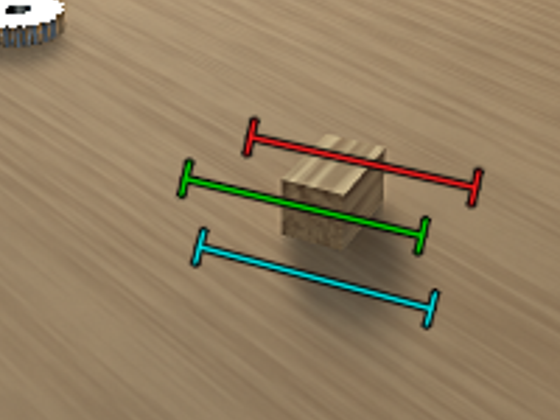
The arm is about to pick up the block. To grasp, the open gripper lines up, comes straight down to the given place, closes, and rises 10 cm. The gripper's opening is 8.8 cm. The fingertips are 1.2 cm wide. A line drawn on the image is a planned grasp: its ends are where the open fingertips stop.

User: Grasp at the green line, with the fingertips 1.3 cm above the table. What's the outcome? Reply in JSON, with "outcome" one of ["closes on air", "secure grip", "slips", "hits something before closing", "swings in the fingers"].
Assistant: {"outcome": "secure grip"}
